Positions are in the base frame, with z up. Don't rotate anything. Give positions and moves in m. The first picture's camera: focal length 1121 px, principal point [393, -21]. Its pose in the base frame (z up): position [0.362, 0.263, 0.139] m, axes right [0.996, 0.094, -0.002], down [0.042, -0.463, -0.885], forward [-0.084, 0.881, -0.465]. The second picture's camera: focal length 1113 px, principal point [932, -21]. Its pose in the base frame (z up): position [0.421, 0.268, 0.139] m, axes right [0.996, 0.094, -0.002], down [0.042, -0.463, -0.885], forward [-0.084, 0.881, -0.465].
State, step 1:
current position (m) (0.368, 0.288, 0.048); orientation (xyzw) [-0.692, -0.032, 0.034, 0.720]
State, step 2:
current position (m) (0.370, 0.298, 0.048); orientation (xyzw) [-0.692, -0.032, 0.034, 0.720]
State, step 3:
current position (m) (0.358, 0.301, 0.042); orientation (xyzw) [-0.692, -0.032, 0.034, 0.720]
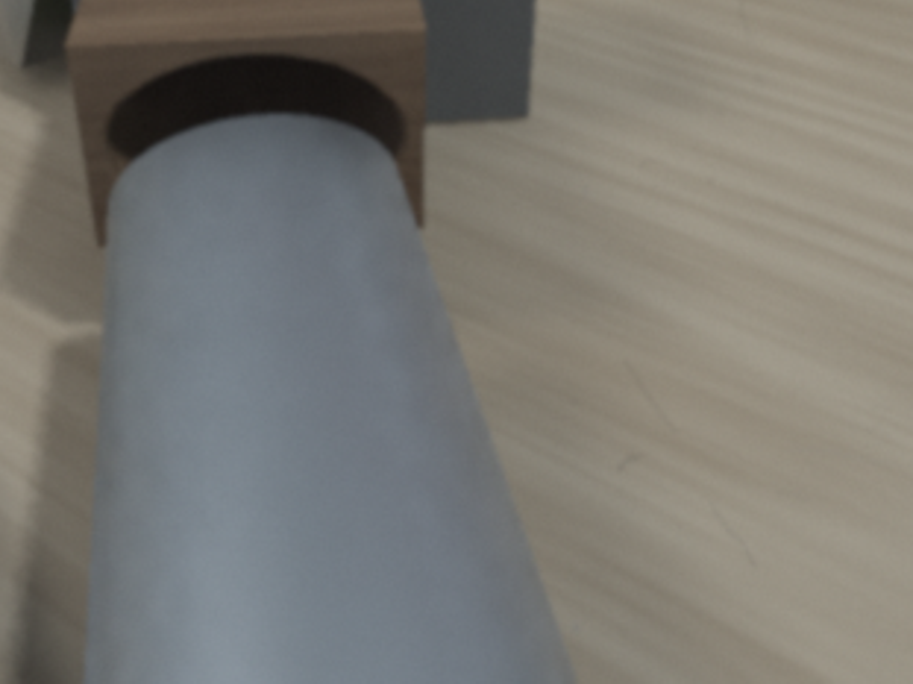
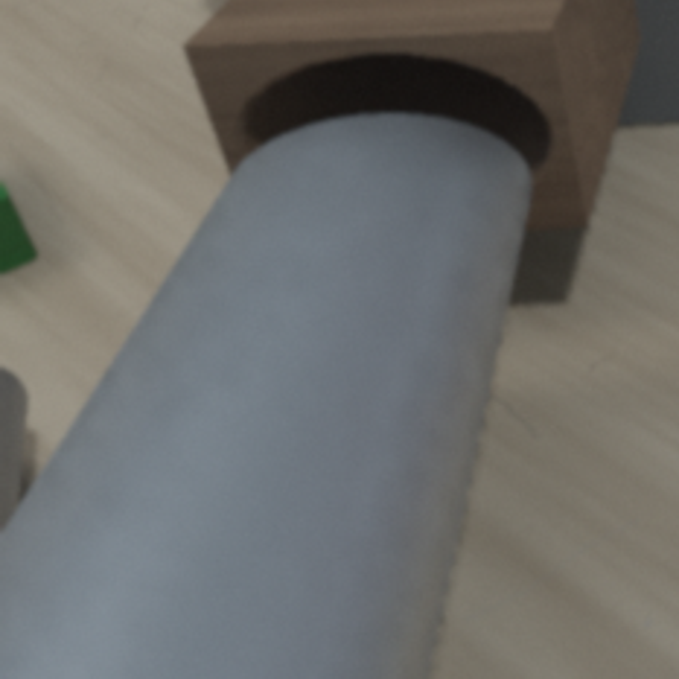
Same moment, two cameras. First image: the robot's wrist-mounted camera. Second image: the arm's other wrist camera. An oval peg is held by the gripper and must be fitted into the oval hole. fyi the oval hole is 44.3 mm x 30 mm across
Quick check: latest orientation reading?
[-0.692, -0.032, 0.034, 0.720]

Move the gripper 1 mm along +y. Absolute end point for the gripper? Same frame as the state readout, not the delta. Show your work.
Now at (0.358, 0.301, 0.042)
Move by (0.000, 0.001, 0.000)
x: 0.358 + 0.000 = 0.358
y: 0.301 + 0.001 = 0.302
z: 0.042 + 0.000 = 0.042
Answer: (0.358, 0.302, 0.042)

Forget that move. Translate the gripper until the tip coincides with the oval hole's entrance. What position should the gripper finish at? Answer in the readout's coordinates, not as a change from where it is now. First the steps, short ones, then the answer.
Now at (0.358, 0.301, 0.042)
Move by (-0.002, 0.009, 0.003)
x: 0.358 - 0.002 = 0.356
y: 0.301 + 0.009 = 0.310
z: 0.042 + 0.003 = 0.045
Answer: (0.356, 0.310, 0.045)

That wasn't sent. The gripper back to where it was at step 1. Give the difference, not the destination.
(0.010, -0.013, 0.006)
